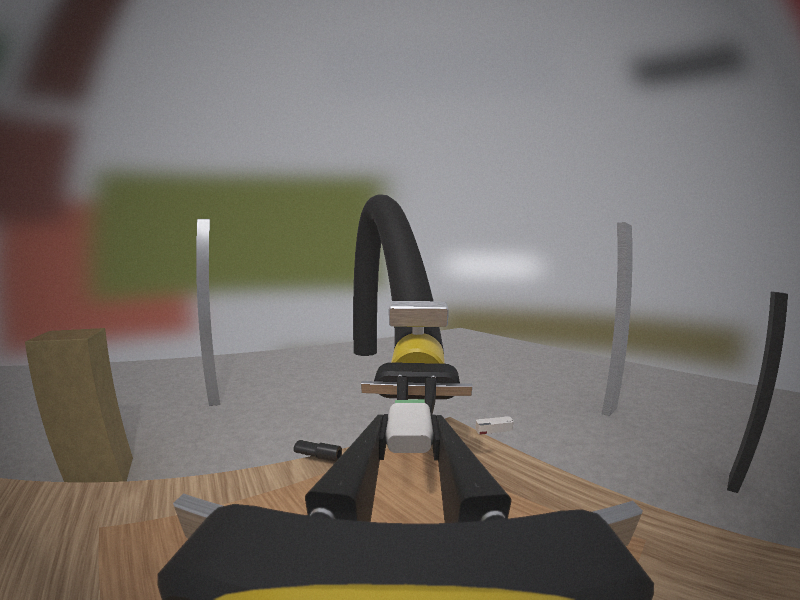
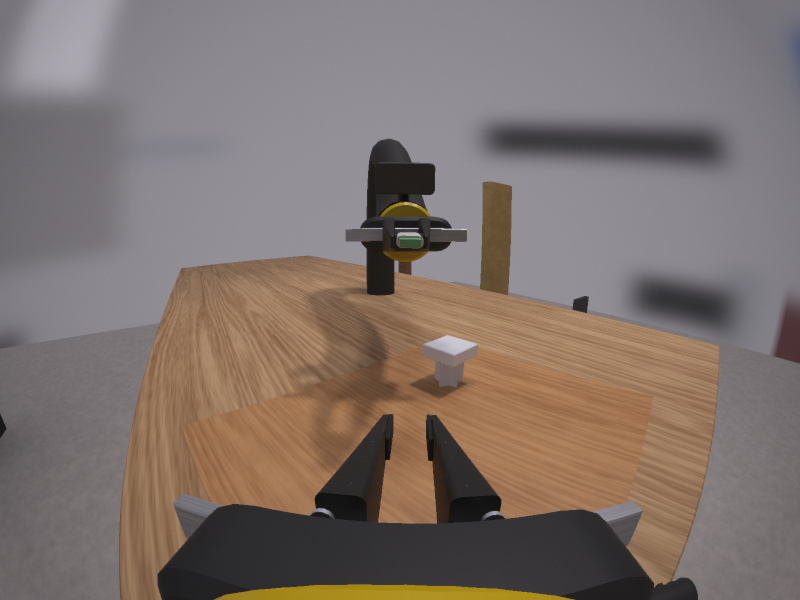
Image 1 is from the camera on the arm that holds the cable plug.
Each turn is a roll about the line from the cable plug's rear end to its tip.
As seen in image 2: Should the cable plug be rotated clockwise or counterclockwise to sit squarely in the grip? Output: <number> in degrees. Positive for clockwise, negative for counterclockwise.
-1
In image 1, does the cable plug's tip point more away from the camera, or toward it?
away
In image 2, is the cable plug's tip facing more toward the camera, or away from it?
toward
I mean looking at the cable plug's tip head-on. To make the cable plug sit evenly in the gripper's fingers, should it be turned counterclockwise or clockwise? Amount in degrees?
1° counterclockwise
